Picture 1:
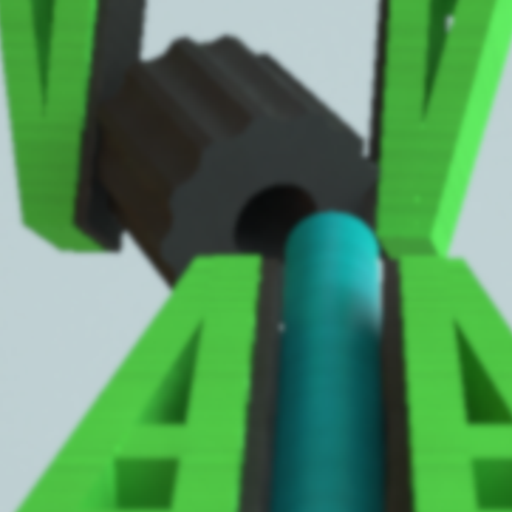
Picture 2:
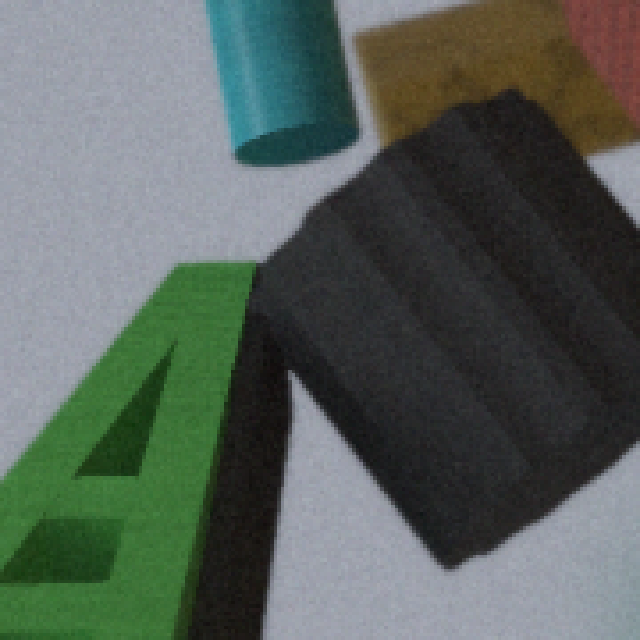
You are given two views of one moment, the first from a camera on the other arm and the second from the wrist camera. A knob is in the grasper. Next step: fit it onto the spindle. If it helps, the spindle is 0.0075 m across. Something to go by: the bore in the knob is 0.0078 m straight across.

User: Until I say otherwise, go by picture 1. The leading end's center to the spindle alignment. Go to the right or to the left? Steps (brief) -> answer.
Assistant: Leading end at (276, 225), spindle at (331, 253)
Gap along the axis ≈ 4.9 mm
Pushed straight on, it lands at (274, 253)
Its miss has a component of 57.6 px to the left
Scale that way ≈ 12.31 px/mm
Offset = 57.6 / 12.31 = 4.7 mm
Answer: right
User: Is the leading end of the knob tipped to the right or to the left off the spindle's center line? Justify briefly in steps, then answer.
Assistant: Leading end at (276, 225)
10 mm back along its center line: (230, 176)
If it were straight, that would be at (280, 173)
The difference has a component of 49.4 px to the left
At about 11.31 px/mm, that's 49.4 / 11.31 = 4.4 mm
Its rear end leans asin(4.4 / 10) = 26° that way, so its leading end points to the right
Answer: right
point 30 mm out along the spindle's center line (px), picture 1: (334, 106)
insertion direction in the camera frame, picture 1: [0.00, 0.50, -0.87]
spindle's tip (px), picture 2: (297, 145)
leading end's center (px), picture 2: (393, 209)
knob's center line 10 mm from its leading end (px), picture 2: (498, 344)
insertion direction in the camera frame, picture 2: [-0.20, -0.96, 0.17]
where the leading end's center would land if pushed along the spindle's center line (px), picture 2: (376, 128)
